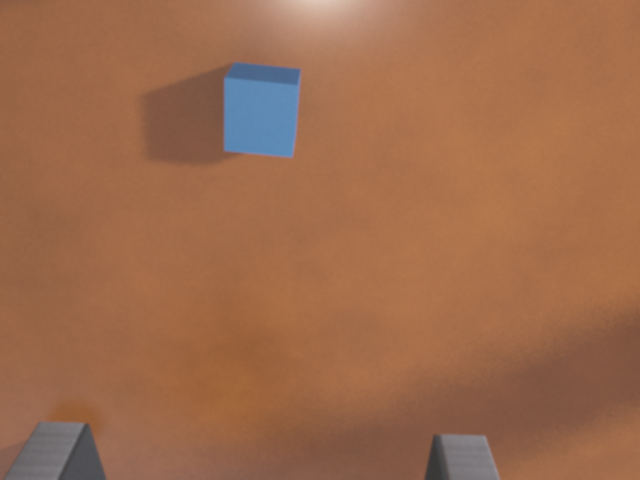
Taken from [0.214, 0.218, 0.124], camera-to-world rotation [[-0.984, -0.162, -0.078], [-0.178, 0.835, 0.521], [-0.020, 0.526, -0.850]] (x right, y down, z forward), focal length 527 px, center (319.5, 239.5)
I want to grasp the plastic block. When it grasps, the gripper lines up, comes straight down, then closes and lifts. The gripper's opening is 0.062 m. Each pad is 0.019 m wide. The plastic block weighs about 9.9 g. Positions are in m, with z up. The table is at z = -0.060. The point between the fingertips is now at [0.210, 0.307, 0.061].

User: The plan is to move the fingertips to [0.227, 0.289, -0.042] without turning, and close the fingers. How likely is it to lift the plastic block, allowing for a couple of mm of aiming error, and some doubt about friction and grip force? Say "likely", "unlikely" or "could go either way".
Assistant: could go either way
